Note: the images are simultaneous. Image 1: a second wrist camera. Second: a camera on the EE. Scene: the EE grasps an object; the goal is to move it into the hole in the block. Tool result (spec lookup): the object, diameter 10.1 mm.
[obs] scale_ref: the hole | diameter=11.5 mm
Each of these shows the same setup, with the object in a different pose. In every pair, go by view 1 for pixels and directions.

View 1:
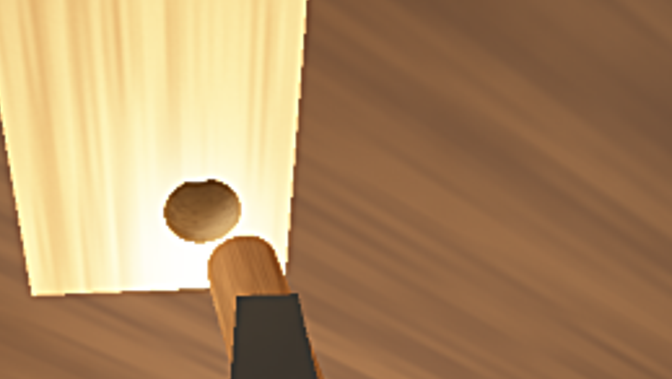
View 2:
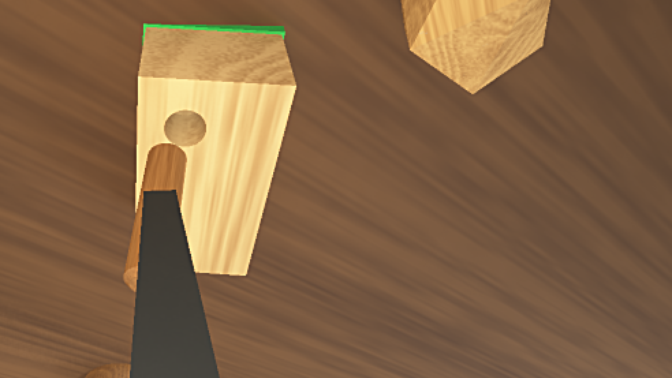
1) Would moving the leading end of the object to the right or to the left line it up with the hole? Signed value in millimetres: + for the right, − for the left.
-4
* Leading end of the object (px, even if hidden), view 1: (240, 261)
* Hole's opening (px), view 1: (202, 211)
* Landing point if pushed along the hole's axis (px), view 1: (231, 209)

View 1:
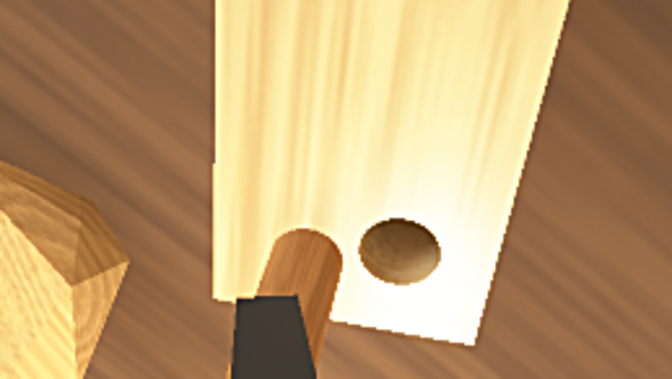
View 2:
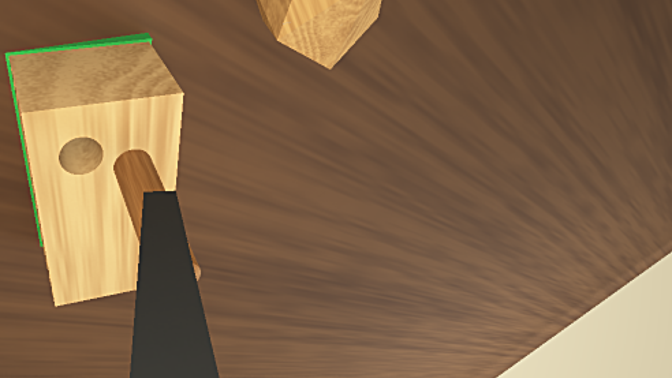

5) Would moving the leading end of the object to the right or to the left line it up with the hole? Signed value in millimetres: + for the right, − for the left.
12
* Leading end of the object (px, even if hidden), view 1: (308, 254)
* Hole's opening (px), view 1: (399, 252)
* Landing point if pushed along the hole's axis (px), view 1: (314, 234)

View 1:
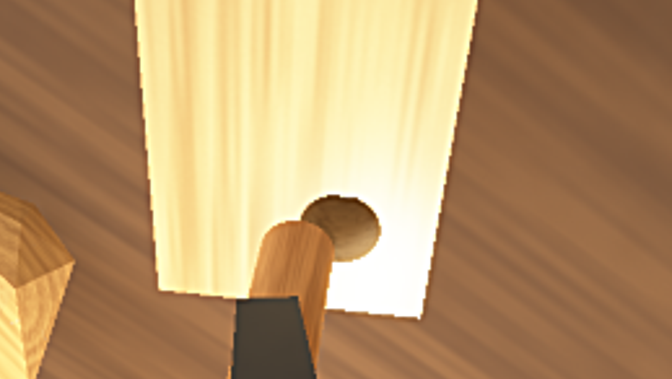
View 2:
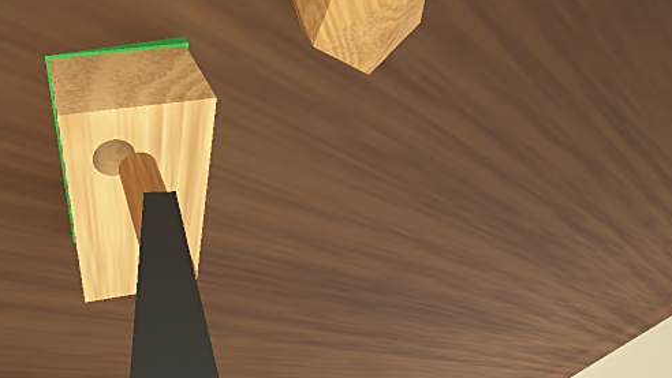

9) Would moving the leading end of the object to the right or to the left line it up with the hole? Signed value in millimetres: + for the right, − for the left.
5
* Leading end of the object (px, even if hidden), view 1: (298, 245)
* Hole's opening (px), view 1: (339, 229)
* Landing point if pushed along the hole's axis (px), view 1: (302, 226)

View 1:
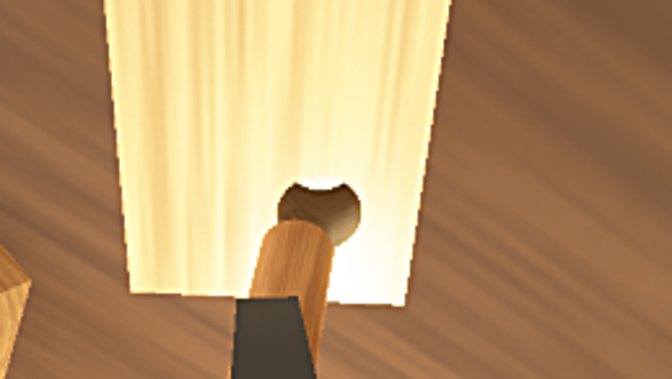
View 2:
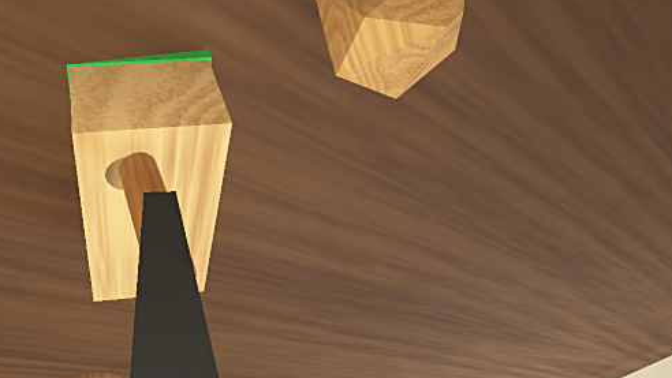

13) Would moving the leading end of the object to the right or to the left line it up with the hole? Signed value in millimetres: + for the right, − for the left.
3
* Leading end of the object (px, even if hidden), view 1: (298, 244)
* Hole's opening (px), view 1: (319, 214)
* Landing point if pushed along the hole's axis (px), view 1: (298, 239)
